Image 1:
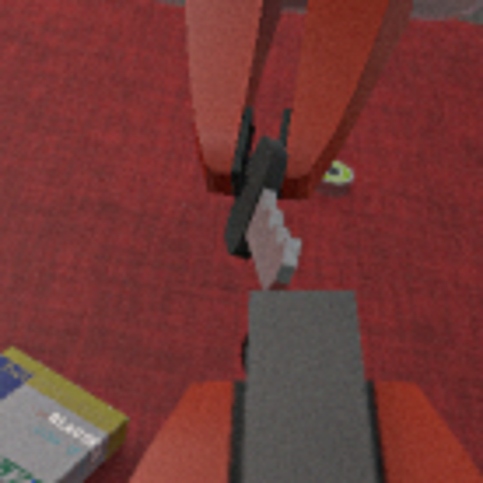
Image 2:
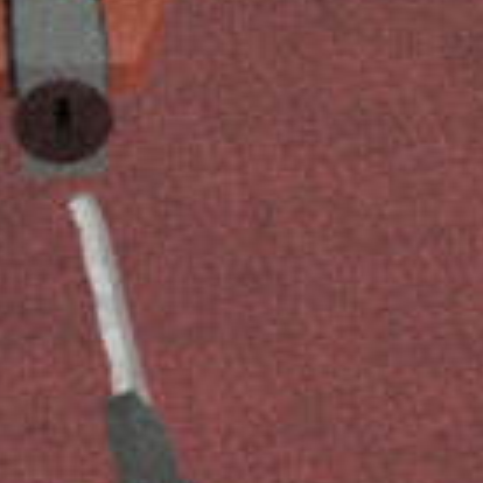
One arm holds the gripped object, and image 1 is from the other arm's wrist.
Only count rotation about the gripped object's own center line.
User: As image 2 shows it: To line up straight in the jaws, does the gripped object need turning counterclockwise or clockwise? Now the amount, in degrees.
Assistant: Clockwise, 18.8°

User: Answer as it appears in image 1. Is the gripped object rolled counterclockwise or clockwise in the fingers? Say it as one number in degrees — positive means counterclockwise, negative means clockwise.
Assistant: -18.8
